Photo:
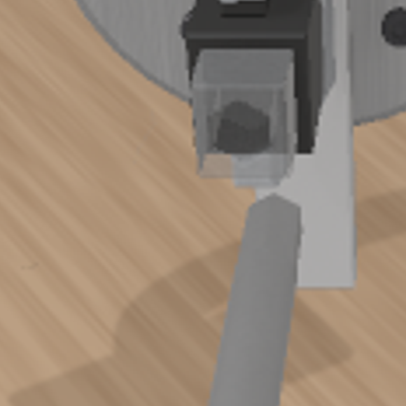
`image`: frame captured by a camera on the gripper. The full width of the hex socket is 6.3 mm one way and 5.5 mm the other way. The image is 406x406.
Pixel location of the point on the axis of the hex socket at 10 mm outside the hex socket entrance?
[227, 185]

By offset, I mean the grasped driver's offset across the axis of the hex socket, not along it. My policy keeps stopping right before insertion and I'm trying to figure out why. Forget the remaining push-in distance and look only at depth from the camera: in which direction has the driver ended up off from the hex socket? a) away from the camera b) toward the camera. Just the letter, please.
a

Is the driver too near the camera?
No

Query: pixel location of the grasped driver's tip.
[275, 217]

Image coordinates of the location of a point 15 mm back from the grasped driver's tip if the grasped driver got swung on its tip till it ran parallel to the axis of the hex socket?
[259, 302]

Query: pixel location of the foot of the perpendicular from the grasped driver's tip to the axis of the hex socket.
[238, 144]

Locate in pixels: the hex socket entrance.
[240, 134]

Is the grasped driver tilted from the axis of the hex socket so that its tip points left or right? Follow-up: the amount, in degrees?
1° left

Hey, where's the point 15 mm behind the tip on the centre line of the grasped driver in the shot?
[260, 306]

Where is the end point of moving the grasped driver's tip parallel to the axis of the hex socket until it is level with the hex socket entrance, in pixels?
[277, 206]

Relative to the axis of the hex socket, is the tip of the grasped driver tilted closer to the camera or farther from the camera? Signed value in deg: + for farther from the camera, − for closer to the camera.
-2

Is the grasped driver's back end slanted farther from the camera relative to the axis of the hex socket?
Yes

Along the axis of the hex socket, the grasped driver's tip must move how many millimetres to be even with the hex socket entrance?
2 mm
